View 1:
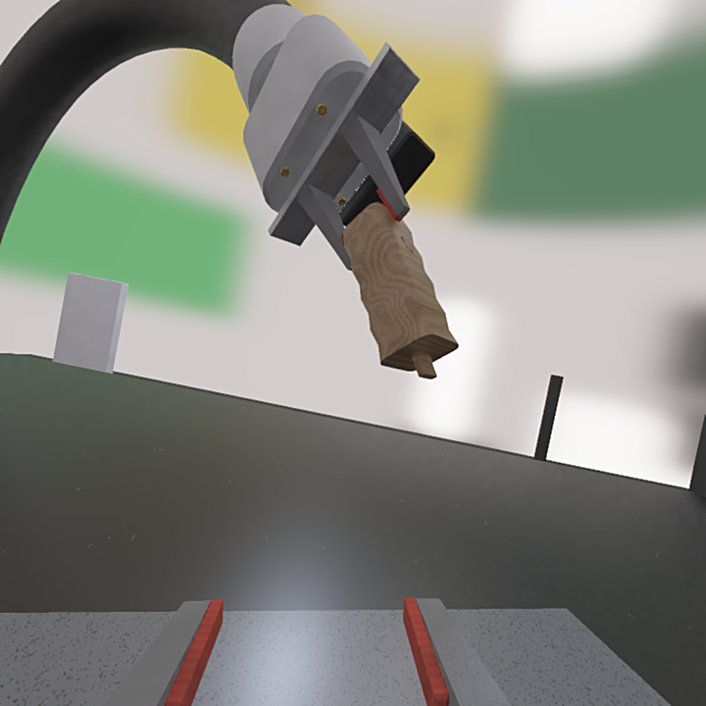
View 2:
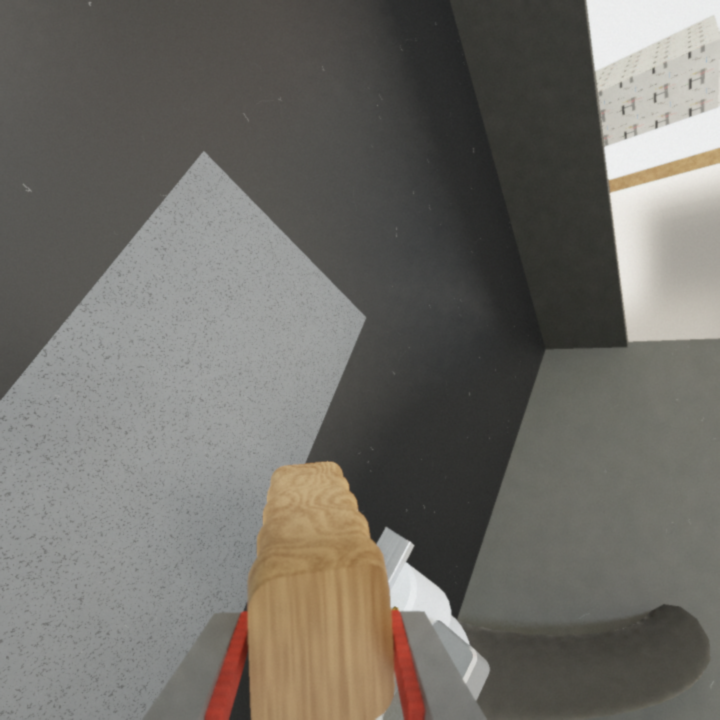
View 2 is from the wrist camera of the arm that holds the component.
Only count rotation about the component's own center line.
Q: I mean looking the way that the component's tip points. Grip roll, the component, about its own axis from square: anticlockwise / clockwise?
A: anticlockwise

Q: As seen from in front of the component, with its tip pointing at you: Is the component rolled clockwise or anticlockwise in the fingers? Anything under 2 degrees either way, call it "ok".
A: clockwise

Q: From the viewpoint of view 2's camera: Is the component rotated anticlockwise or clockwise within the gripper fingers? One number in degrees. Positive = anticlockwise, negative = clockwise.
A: 4.9
